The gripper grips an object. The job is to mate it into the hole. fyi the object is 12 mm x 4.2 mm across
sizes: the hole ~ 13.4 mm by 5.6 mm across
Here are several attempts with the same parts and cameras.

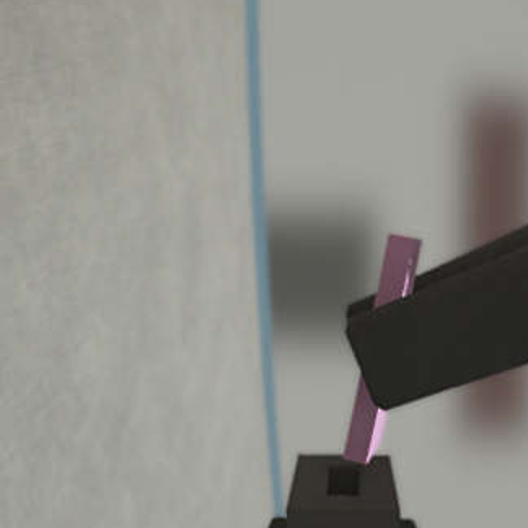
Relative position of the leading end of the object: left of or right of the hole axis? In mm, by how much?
3.1 mm right
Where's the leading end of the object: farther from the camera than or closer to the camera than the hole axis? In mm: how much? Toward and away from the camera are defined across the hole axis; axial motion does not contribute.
3.3 mm farther
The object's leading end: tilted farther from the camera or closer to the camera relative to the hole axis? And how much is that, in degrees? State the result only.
2° farther
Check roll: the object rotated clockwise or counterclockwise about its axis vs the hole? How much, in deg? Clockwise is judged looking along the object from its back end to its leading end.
14° clockwise
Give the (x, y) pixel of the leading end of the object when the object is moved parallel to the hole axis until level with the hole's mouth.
(361, 472)

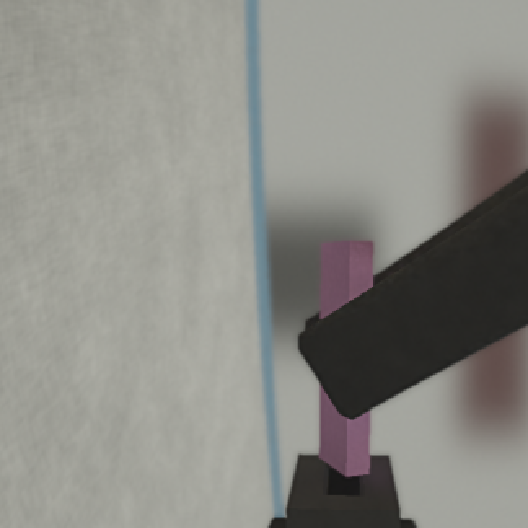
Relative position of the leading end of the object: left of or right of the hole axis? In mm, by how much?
0.1 mm left
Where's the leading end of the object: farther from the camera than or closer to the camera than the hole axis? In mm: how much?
0.1 mm closer
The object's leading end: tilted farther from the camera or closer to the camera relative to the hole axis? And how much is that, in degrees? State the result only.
3° closer
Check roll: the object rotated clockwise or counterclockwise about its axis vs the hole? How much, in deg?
25° counterclockwise
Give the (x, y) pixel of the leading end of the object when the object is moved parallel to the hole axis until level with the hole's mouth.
(342, 479)

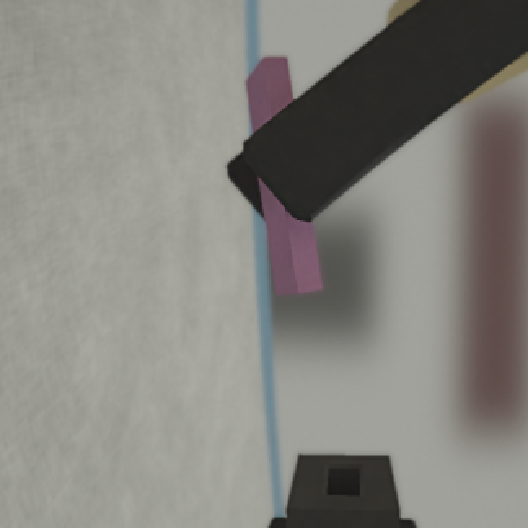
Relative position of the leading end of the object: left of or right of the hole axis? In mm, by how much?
7.9 mm left
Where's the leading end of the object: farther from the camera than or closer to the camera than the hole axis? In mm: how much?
0.0 mm
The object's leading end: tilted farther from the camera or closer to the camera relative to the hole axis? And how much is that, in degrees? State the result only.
3° closer
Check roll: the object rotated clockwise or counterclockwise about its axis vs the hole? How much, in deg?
24° counterclockwise
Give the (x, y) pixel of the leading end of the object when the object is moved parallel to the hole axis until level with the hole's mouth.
(298, 478)

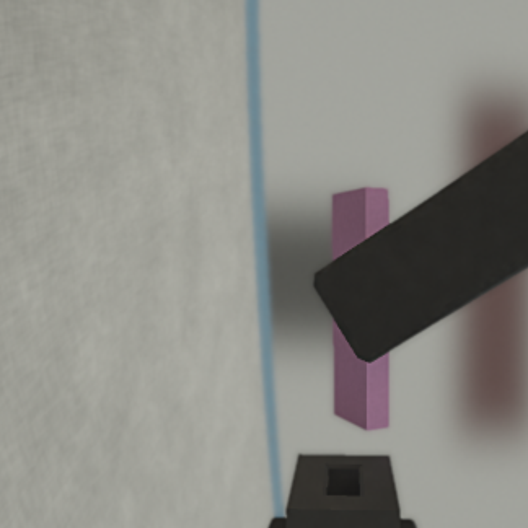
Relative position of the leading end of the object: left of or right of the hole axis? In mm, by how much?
2.7 mm right
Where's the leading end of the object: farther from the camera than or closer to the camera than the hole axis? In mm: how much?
0.9 mm closer
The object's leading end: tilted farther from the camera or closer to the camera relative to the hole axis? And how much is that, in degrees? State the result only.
2° closer
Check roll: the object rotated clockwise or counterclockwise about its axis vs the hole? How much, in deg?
28° counterclockwise
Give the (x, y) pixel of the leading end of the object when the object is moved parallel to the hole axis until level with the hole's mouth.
(359, 481)

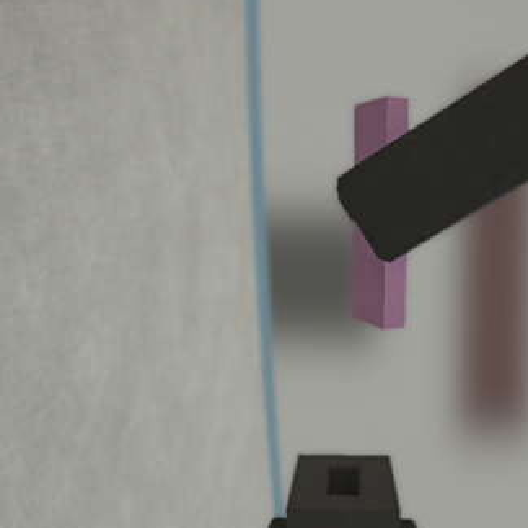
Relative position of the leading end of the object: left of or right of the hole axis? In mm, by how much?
5.4 mm right
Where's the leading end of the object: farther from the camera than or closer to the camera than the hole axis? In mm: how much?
6.2 mm farther
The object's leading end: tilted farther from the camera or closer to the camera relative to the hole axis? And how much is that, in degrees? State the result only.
4° farther
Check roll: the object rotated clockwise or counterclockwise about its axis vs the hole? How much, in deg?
26° counterclockwise
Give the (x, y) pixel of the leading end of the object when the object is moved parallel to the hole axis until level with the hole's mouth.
(374, 467)

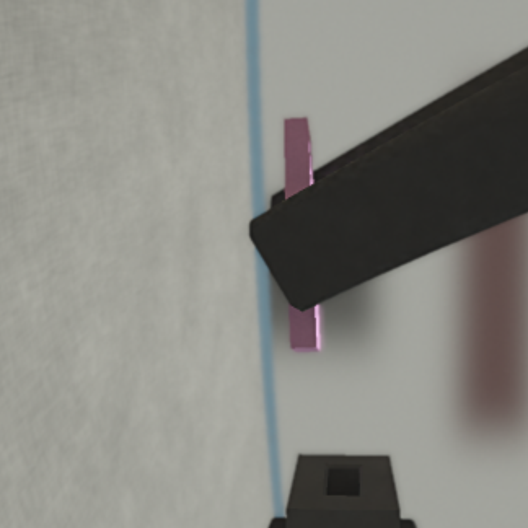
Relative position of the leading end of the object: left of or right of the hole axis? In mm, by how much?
6.5 mm left
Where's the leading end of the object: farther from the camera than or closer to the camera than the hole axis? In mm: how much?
1.8 mm closer
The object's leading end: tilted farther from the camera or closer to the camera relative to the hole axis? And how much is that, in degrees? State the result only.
14° closer
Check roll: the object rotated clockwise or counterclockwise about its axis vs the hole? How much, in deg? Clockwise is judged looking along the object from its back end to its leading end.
0°
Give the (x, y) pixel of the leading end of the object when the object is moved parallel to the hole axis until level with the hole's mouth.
(306, 482)

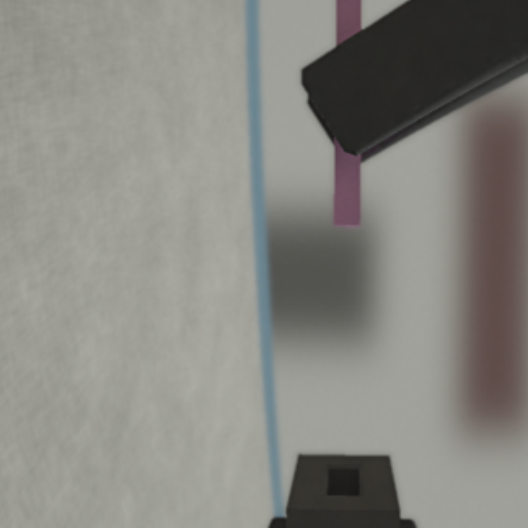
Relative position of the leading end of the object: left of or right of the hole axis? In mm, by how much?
0.0 mm
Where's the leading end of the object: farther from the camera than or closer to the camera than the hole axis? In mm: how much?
0.0 mm
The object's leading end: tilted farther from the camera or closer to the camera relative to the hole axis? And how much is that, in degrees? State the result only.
0°
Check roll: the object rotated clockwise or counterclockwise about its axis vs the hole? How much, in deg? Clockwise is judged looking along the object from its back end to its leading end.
0°
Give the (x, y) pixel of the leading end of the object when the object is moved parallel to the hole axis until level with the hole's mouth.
(343, 479)

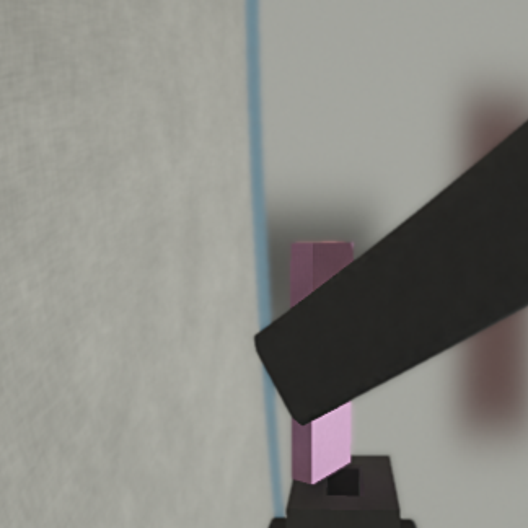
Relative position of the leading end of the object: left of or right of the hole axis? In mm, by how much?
3.8 mm left
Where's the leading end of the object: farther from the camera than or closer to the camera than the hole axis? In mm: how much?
2.2 mm closer
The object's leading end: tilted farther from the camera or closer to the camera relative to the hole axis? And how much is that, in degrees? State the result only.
1° farther
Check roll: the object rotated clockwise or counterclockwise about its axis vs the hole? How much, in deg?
31° clockwise
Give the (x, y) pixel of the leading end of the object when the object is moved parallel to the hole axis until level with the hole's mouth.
(321, 483)
